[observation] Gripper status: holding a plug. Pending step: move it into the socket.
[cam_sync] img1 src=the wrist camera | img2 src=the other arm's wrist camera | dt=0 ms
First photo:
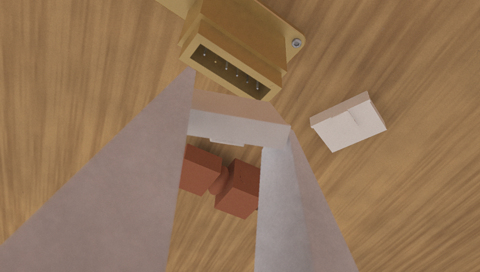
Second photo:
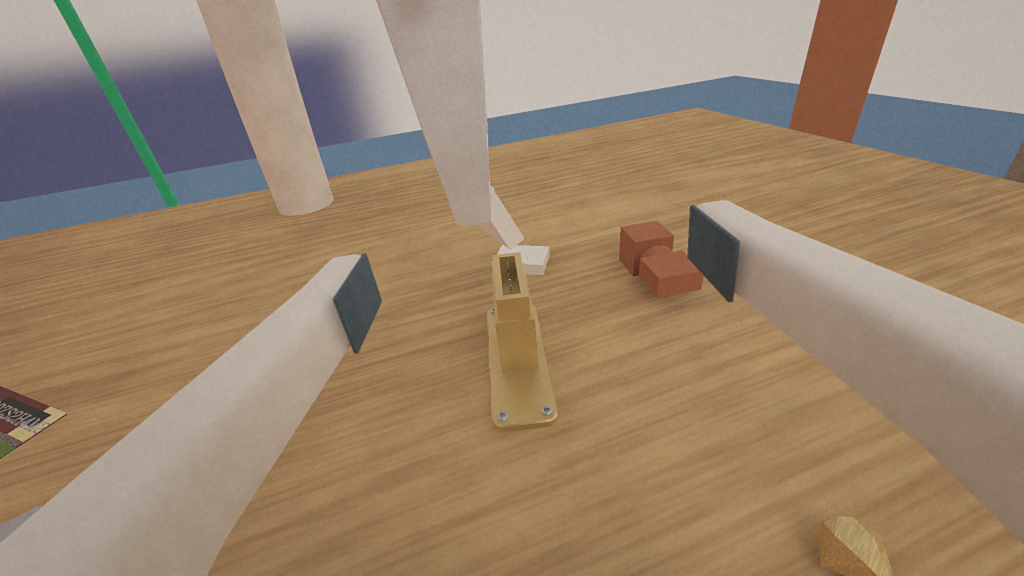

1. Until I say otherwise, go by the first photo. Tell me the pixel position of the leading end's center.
(221, 103)

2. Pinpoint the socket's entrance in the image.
(231, 74)

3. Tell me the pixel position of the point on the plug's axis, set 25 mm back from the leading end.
(229, 124)

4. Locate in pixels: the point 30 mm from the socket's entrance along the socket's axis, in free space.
(226, 116)

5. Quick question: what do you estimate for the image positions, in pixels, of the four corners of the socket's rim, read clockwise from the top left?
(200, 43), (271, 89), (259, 101), (189, 57)

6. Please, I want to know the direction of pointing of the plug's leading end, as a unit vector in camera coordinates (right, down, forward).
[-0.15, -0.36, 0.92]

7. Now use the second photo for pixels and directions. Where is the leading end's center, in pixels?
(501, 233)

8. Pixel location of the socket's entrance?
(509, 274)

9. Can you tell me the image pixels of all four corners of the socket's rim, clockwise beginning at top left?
(499, 257), (514, 255), (520, 293), (502, 295)

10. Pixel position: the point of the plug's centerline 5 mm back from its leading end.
(495, 225)

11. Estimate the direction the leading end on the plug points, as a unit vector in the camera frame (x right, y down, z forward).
[0.49, 0.68, 0.55]

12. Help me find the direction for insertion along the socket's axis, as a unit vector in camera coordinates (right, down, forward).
[0.09, 0.83, 0.55]

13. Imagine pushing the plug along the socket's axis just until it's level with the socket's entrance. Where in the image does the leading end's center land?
(506, 278)

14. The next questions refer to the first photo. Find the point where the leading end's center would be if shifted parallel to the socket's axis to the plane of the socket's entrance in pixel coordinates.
(226, 66)

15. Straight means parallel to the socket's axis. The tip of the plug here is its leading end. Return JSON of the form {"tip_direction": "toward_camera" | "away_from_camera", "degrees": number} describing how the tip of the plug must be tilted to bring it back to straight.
{"tip_direction": "toward_camera", "degrees": 23}

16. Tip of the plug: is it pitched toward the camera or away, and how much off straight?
Away, 23°

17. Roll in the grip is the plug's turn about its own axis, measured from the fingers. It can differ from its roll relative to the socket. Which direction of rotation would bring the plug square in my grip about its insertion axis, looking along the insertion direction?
Clockwise

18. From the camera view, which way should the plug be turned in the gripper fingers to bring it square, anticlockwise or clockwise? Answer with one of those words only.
clockwise

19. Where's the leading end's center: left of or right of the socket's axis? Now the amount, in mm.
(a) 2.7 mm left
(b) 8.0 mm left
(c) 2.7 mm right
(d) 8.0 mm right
a

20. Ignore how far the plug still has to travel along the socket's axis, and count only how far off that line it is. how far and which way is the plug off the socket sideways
2.7 mm left

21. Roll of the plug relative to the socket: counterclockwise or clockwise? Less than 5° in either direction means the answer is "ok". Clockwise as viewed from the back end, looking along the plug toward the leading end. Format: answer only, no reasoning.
counterclockwise

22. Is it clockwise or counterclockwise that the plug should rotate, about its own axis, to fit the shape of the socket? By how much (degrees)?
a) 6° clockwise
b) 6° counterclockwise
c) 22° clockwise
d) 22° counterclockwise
c

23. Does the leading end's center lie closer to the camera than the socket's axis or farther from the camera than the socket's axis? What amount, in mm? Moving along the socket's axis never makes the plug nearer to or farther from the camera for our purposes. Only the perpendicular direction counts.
closer, 3.6 mm

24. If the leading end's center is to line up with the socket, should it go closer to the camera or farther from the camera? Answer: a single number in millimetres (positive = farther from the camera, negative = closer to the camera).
3.6

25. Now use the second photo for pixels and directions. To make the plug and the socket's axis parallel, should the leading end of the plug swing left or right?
left

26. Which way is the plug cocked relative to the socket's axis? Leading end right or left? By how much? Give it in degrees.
right, 24°
